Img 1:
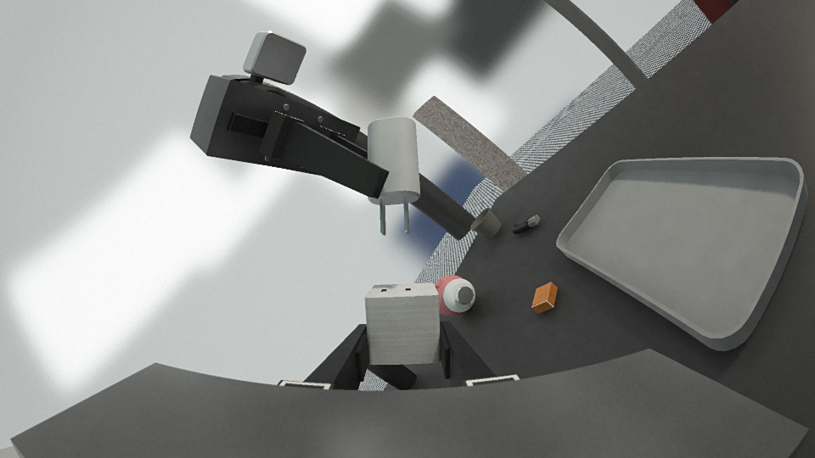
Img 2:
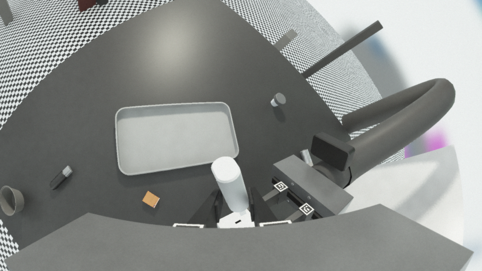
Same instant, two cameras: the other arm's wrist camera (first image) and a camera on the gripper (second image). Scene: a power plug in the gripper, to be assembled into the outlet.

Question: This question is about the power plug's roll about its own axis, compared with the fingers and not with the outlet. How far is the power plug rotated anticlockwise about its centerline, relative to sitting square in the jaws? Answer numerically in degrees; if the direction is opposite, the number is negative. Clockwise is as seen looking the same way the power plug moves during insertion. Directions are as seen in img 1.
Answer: 23
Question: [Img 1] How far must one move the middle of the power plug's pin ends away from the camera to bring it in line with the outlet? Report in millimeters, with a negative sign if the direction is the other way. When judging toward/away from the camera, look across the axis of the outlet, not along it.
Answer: 1.5
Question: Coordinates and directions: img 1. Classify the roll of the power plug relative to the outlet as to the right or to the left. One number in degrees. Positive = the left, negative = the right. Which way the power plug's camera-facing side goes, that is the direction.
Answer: 8
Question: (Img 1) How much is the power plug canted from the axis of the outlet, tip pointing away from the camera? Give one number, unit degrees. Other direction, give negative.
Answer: -11
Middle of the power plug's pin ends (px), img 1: (395, 233)
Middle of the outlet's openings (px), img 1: (396, 289)
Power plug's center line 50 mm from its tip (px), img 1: (392, 147)
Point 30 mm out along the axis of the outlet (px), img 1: (393, 233)
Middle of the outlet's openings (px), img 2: (241, 225)
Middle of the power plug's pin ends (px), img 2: (240, 209)
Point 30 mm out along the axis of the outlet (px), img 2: (240, 211)
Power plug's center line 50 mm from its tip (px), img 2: (229, 180)
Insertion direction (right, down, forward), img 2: [0.03, 0.85, 0.52]
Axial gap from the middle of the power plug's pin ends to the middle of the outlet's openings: 29.6 mm
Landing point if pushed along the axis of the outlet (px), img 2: (241, 224)
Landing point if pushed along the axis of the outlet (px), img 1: (397, 290)
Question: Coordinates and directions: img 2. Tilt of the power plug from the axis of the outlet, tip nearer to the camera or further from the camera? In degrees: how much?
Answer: Further, 5°
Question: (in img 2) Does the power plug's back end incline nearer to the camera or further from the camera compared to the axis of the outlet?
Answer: Nearer
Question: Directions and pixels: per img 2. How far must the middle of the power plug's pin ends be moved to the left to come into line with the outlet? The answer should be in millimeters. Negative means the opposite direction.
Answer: 0.8
